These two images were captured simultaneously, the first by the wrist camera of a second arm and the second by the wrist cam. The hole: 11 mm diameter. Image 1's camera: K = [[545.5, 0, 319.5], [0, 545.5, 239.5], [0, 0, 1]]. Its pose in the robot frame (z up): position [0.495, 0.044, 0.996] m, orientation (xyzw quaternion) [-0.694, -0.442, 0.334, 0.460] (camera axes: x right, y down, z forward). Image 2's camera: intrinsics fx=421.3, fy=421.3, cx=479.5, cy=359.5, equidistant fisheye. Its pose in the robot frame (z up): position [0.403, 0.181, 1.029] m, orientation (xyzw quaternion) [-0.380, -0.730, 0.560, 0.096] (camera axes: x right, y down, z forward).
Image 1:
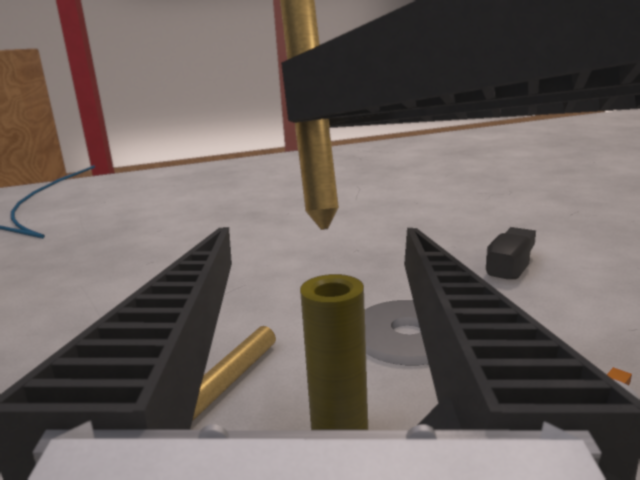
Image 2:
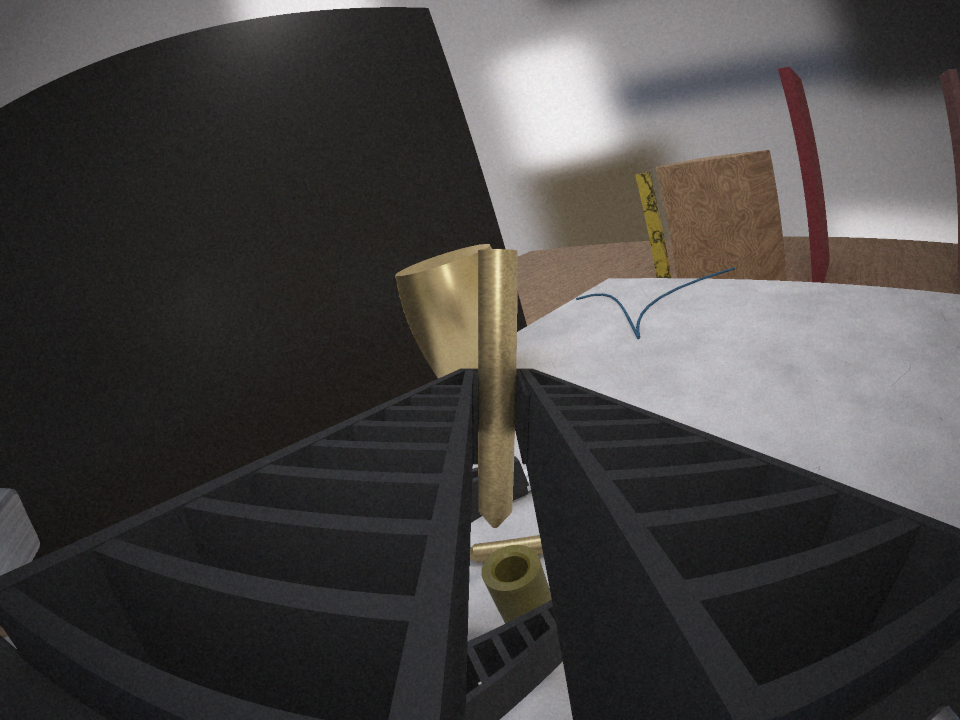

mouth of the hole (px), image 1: [331, 287]

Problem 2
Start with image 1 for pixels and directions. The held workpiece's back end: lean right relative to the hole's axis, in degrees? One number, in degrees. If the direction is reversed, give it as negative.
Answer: -4

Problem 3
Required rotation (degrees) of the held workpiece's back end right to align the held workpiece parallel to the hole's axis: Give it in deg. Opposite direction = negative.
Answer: 4
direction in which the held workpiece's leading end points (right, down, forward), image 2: [0.00, 0.98, 0.20]
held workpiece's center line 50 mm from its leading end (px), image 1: [304, 58]
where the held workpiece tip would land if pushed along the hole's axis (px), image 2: [510, 563]
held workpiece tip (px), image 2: [495, 526]
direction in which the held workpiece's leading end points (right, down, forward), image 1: [0.12, 0.99, 0.03]

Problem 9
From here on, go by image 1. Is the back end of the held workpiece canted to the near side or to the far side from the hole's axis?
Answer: far side

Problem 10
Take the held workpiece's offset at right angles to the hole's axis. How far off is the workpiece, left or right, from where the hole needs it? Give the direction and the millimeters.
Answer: 1.2 mm left

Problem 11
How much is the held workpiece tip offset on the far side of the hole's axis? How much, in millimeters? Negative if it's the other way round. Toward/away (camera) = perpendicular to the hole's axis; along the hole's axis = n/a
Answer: 0.5
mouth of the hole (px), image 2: [510, 566]
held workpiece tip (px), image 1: [324, 229]
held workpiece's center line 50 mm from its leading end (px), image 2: [497, 361]
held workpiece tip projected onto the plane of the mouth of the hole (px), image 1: [327, 286]
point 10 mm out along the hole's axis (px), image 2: [502, 547]
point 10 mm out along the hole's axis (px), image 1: [330, 256]
